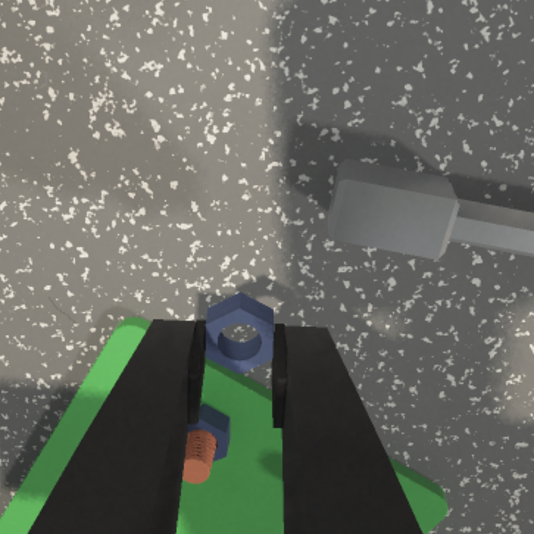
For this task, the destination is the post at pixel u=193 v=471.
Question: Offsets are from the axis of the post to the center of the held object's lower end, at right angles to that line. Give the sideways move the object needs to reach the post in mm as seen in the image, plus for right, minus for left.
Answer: -1.4 mm

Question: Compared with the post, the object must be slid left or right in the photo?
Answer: Left

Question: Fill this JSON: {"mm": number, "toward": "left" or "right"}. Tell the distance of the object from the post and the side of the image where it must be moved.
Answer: {"mm": 1.4, "toward": "left"}

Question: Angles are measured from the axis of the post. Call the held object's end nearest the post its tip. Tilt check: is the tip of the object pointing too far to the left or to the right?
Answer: left

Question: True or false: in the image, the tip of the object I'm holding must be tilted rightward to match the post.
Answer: True

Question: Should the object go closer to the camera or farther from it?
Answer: Farther
